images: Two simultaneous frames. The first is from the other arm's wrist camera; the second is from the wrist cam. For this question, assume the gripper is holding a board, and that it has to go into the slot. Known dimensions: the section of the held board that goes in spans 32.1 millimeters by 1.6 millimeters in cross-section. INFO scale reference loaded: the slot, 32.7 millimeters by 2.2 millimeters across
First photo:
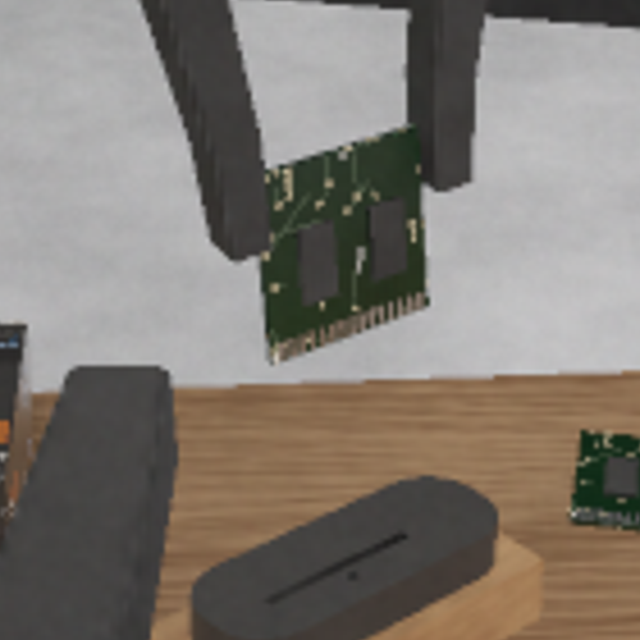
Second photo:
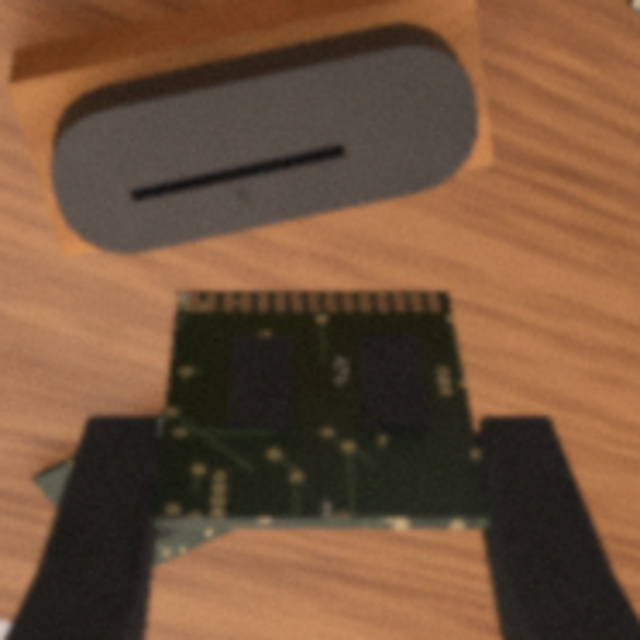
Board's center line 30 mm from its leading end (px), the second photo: (319, 475)
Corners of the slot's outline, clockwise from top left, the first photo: (263, 599), (401, 531), (409, 536), (270, 605)
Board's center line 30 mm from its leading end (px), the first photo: (338, 183)
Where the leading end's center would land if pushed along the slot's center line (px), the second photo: (274, 131)
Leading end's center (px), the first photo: (350, 334)
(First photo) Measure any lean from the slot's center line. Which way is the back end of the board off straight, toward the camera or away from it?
Toward the camera, by 4.3°.
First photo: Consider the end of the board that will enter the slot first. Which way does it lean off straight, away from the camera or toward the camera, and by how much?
Away from the camera, 4.3°
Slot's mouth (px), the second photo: (238, 173)
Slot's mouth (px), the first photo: (338, 567)
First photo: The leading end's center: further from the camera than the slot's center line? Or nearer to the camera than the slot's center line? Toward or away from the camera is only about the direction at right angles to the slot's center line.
Further
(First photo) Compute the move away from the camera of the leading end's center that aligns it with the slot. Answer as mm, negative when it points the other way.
-8
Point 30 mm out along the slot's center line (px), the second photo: (257, 286)
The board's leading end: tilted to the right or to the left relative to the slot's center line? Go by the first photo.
Right
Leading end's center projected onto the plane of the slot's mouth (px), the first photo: (346, 540)
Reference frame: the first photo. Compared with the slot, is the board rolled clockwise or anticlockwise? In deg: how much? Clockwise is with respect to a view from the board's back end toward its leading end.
Clockwise, 10.3 deg
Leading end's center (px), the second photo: (312, 295)
